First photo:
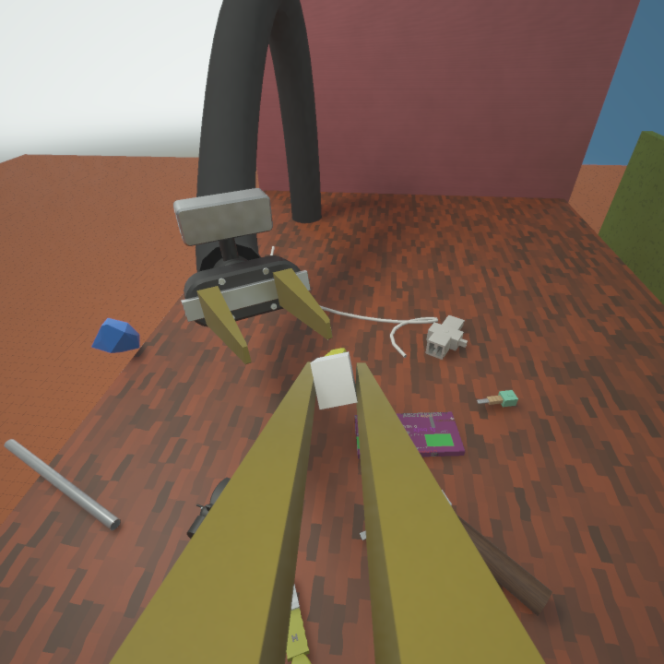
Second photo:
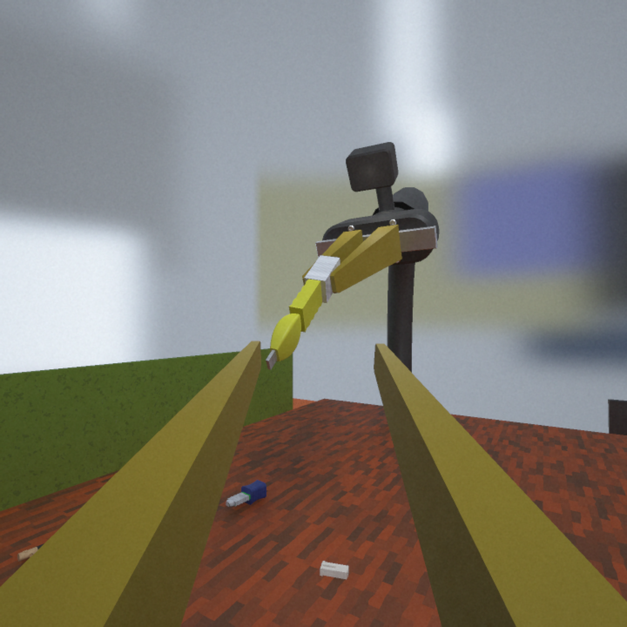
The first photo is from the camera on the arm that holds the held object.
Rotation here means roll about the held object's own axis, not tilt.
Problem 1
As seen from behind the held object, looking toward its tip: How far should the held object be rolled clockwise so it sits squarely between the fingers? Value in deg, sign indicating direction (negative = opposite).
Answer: 13
